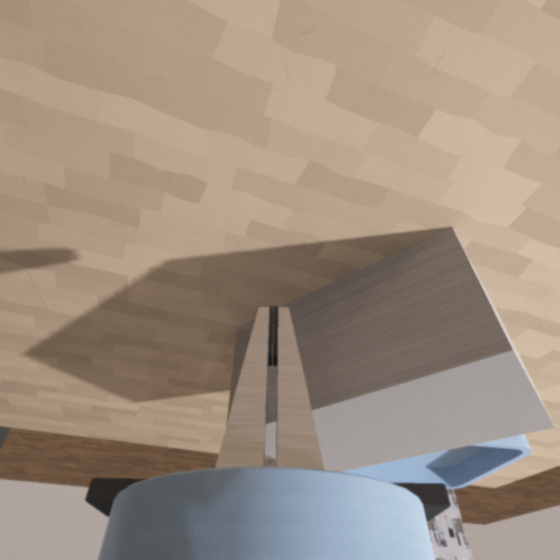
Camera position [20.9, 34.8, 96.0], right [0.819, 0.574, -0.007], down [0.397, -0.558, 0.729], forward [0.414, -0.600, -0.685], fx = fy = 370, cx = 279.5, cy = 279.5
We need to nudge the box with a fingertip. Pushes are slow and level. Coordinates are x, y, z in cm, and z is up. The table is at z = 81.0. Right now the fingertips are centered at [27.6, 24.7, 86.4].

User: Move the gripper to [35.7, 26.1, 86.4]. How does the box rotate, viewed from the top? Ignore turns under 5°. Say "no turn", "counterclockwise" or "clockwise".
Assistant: clockwise

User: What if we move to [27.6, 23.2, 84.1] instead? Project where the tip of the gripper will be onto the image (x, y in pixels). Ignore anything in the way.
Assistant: [257, 289]

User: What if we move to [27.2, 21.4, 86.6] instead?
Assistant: [226, 347]

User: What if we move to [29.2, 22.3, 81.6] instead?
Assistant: [274, 275]

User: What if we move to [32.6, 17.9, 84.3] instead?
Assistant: [279, 369]
